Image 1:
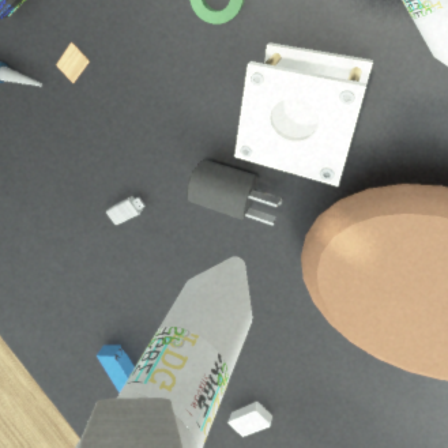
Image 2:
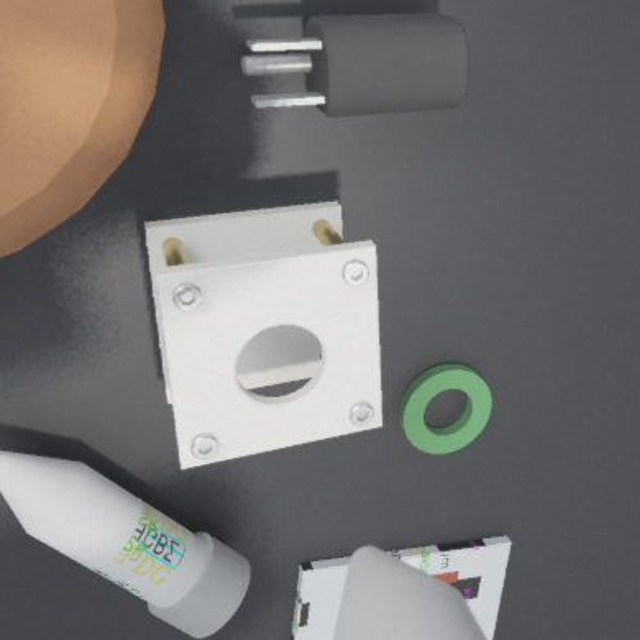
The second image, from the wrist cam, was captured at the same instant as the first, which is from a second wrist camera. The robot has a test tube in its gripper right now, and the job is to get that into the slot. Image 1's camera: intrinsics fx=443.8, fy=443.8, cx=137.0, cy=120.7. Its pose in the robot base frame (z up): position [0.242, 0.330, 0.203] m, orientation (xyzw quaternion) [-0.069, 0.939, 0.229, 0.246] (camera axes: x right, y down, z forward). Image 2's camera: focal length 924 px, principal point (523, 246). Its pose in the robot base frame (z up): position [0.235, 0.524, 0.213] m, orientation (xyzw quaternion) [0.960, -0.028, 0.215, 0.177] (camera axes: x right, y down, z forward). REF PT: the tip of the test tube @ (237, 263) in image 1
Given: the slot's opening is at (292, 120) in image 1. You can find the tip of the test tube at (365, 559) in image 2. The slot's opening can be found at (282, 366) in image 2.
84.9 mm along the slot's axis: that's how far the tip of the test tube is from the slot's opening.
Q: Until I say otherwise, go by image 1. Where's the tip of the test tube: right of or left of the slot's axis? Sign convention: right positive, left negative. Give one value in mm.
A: 6.0
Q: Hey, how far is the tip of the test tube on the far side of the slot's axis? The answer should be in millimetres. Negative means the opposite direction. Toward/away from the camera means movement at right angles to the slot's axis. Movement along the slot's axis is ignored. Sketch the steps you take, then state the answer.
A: Image 1: tip at (237, 263), slot at (292, 120)
Image 2: tip at (365, 559), slot at (282, 366)
Let g be the gap along the axis, d the offset away from image 1's camera, and s the offset to the right in image 1
s ≈ 6.0 mm
In image 1 it looks 45.7 mm out along the axis: 0.45 g + 0.89 d - 0.03 s = 45.7
In image 2 it looks 31.7 mm out along the axis: 0.48 g - 0.75 d - 0.45 s = 31.7
Solving: g = 85.0 mm, d = 8.6 mm
Answer: 8.6
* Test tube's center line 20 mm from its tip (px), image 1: (213, 311)
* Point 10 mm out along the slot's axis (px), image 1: (287, 130)
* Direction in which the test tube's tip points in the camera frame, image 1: [0.49, -0.40, 0.77]
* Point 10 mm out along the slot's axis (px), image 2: (291, 386)
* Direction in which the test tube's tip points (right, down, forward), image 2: [-0.42, -0.33, 0.85]
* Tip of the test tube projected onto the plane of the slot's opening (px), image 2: (262, 331)
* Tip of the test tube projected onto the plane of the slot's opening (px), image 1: (297, 142)
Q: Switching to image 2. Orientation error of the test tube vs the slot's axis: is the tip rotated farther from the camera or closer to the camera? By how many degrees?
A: 0°
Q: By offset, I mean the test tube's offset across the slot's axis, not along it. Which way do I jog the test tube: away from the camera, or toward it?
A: away
